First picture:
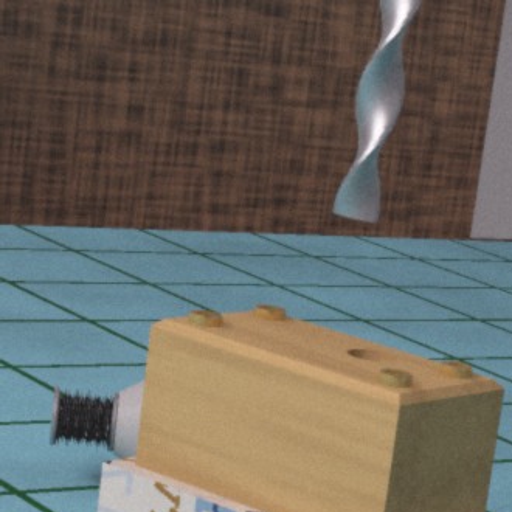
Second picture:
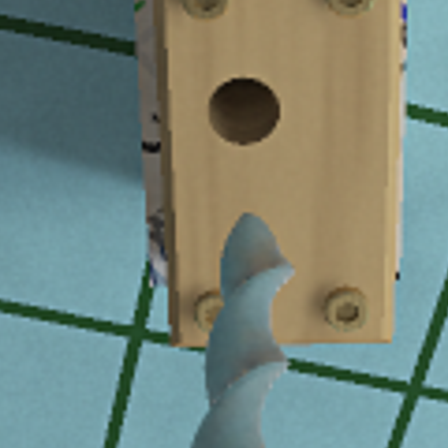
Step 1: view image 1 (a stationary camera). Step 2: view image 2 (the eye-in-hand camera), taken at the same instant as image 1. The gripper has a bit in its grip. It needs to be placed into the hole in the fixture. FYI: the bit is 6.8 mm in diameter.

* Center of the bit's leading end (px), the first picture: (354,217)
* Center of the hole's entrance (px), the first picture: (371,355)
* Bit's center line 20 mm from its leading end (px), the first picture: (382,82)
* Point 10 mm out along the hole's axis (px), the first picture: (381,289)
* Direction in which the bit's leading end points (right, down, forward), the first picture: [-0.23, 0.95, 0.19]
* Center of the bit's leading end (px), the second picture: (260,243)
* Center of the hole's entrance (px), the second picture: (243,111)
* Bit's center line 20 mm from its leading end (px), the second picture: (248,344)
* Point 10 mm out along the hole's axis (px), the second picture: (245,147)
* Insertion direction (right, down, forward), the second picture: [0.02, -0.51, 0.86]
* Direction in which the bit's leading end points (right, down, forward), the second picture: [0.09, -0.49, 0.87]
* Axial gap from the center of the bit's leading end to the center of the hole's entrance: 20 mm
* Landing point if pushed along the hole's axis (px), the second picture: (255,162)
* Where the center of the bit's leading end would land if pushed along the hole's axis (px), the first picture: (337,346)

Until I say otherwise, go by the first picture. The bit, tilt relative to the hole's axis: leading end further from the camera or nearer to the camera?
Nearer

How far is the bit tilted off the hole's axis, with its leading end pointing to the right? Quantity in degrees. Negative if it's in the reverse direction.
-4

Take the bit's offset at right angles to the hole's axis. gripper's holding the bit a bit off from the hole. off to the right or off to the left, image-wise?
to the left

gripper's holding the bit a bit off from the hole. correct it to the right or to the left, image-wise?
to the right

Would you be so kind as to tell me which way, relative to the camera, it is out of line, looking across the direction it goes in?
Away from the camera

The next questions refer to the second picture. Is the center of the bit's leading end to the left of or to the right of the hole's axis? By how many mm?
1 mm right
